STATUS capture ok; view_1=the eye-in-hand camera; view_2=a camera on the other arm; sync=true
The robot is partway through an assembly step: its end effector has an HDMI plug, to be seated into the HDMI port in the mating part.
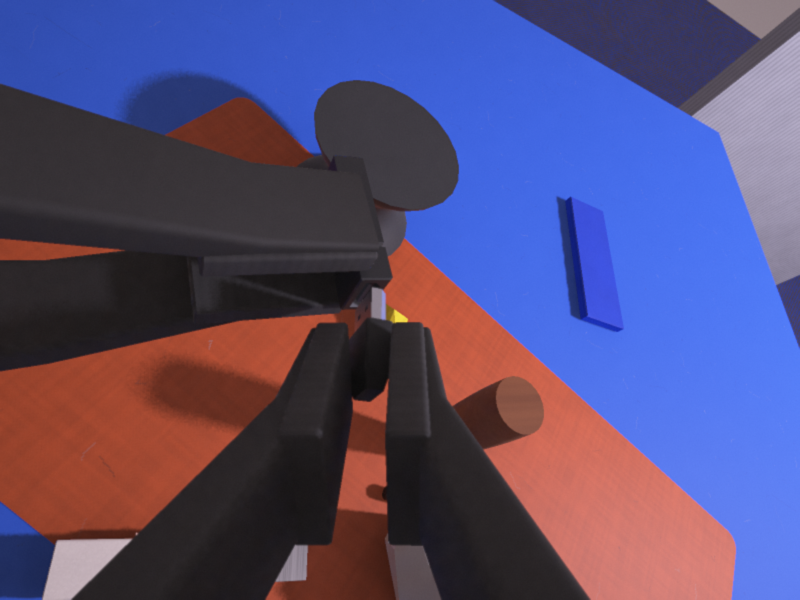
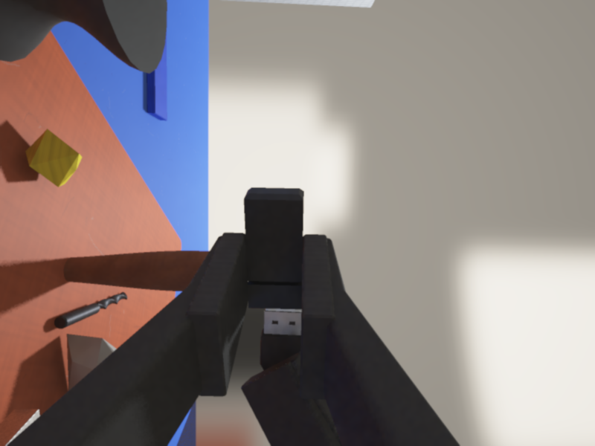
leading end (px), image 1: x=371, y=299
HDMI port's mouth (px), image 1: x=365, y=295
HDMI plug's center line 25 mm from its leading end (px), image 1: x=368, y=390
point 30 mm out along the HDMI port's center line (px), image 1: x=389, y=401
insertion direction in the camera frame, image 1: [-0.23, -0.89, 0.39]
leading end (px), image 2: x=284, y=309
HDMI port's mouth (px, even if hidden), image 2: x=276, y=301
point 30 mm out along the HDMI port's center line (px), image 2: x=276, y=365
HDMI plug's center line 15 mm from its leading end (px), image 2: x=283, y=347
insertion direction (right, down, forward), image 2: [0.01, -0.92, -0.40]
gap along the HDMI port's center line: 2.9 mm
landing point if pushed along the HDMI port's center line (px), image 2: x=284, y=302
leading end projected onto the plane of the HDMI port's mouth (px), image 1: x=369, y=290

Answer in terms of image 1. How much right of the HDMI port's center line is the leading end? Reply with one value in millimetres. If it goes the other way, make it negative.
1.2

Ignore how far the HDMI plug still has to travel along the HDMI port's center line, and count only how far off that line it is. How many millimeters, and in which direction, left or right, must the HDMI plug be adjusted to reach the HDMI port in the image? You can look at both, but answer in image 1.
1.2 mm, left

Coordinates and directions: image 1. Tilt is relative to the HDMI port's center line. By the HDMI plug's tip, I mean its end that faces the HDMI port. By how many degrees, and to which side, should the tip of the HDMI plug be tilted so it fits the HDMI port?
13° to the left

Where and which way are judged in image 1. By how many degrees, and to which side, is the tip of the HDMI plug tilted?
13° to the right

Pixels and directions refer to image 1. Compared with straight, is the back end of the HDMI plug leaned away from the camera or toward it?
Toward the camera

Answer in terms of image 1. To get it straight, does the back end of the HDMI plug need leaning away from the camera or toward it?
Away from the camera

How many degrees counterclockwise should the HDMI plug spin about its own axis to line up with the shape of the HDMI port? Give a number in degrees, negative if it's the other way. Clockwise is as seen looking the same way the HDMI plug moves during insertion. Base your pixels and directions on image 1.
0

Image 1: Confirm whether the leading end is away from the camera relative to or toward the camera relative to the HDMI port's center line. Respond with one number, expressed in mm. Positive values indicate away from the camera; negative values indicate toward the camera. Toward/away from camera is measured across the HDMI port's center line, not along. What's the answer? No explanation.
-2.8

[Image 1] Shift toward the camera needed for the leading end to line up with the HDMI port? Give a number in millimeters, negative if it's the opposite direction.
-2.8
